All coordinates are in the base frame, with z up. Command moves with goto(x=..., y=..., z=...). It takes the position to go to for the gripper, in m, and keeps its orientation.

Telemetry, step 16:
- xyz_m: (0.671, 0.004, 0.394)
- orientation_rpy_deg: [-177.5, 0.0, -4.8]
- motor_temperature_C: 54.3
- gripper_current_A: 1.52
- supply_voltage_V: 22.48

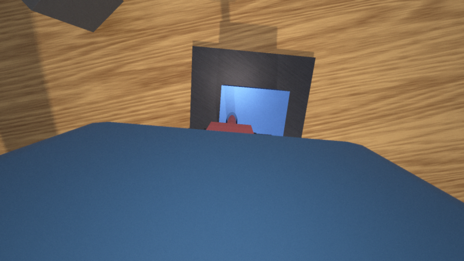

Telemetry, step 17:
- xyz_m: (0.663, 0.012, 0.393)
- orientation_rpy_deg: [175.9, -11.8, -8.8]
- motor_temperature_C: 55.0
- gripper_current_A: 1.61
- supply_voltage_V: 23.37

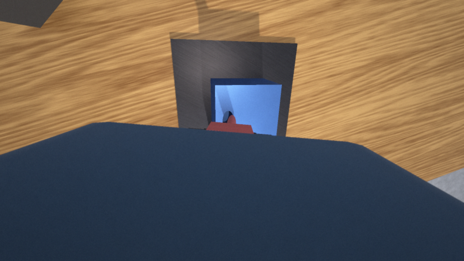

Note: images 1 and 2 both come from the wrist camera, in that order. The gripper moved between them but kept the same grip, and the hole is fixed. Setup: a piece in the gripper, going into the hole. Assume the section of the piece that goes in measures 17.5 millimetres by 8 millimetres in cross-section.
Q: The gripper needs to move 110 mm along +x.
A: goto(x=0.773, y=0.012, z=0.393)
